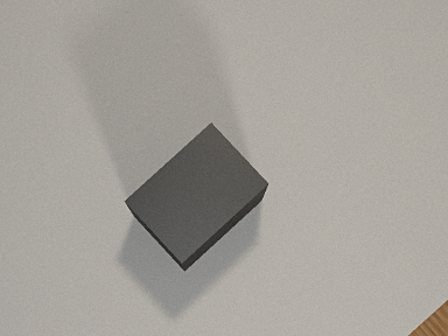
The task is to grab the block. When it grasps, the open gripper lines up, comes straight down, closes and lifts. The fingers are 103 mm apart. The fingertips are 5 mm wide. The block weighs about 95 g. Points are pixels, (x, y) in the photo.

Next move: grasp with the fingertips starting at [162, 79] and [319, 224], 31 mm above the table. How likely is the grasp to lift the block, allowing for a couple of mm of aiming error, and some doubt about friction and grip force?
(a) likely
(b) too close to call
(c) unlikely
c
